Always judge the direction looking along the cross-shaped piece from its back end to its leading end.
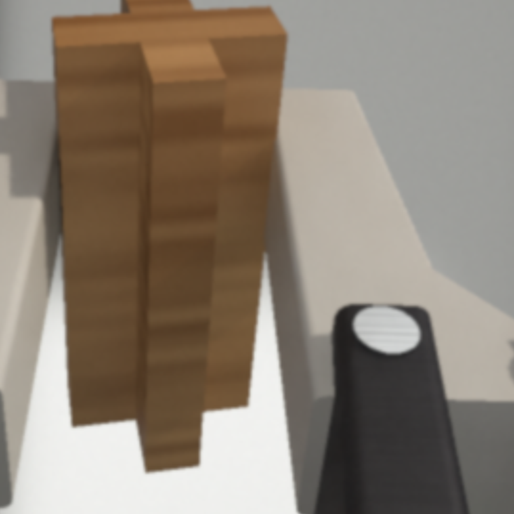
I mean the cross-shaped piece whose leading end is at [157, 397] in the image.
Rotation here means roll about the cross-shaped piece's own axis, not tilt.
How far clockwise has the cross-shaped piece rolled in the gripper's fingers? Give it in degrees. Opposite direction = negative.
-11

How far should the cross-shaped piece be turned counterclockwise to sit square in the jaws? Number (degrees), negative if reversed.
-11
